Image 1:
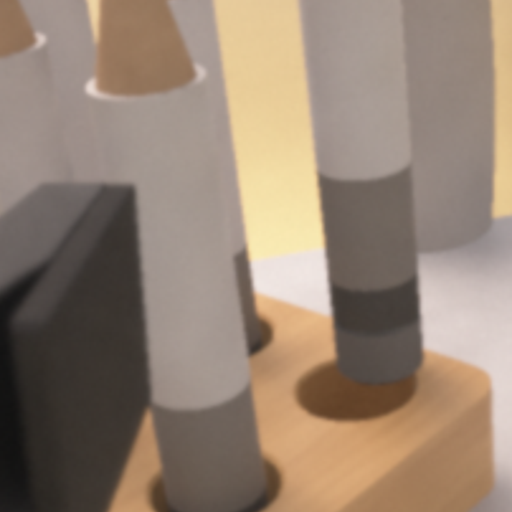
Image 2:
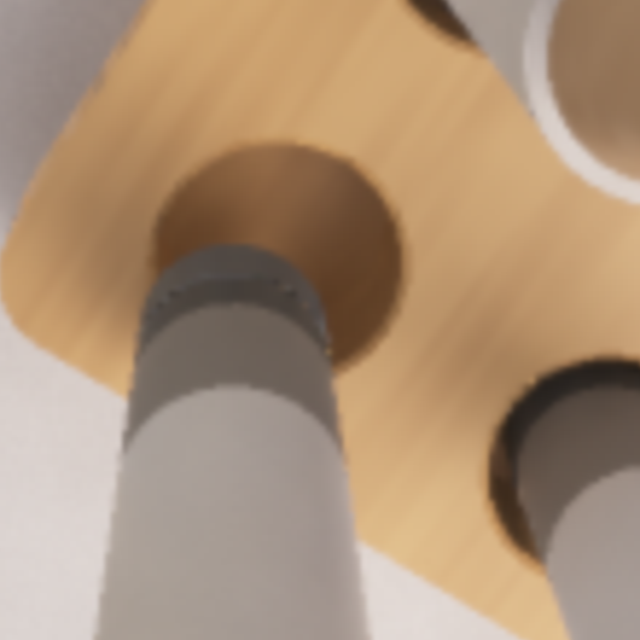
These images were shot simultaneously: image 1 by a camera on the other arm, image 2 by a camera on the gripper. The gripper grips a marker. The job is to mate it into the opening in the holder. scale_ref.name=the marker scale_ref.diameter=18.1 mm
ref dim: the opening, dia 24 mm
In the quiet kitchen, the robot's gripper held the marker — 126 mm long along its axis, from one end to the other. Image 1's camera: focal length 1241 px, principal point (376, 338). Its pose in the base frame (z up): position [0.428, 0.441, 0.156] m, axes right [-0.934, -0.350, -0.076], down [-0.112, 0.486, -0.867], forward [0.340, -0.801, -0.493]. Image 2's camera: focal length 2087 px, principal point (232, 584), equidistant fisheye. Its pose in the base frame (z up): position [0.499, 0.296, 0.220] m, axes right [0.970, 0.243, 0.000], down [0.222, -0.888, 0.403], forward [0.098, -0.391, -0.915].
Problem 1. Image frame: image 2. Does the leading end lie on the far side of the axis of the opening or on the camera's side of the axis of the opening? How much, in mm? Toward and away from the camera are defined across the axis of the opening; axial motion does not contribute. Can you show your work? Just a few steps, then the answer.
Image 2: leading end at (232, 331), opening at (278, 265)
Image 1: leading end at (380, 364), opening at (355, 386)
Let g be the gap along the axis, d the offset away from image 2's camera, and s the offset to the right in image 2
s ≈ -4.7 mm
In image 2 it looks 6.0 mm out along the axis: 0.26 g + 0.96 d + 0.04 s = 6.0
In image 1 it looks 4.1 mm out along the axis: 0.85 g + 0.52 d + 0.07 s = 4.1
Solving: g = 1.5 mm, d = 6.0 mm
=> Far side, 6.0 mm
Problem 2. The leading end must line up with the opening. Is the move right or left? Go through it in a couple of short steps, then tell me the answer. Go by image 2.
Leading end at (232, 331), opening at (278, 265)
Gap along the axis ≈ 1.6 mm
Pushed straight in, it lands at (232, 326)
Its miss has a component of 48.8 px left
Scale that way ≈ 10.31 px/mm
Offset = 48.8 / 10.31 = 4.7 mm
=> Right
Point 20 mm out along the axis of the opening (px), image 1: (347, 299)
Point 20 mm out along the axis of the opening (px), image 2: (283, 324)
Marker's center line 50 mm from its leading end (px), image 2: (232, 525)
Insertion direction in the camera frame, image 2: [0.00, -0.40, 0.92]
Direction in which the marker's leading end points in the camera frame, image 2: [0.00, -0.40, 0.92]
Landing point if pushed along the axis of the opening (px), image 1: (381, 370)
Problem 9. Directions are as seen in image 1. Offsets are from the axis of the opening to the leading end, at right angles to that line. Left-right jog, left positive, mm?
5.5 mm
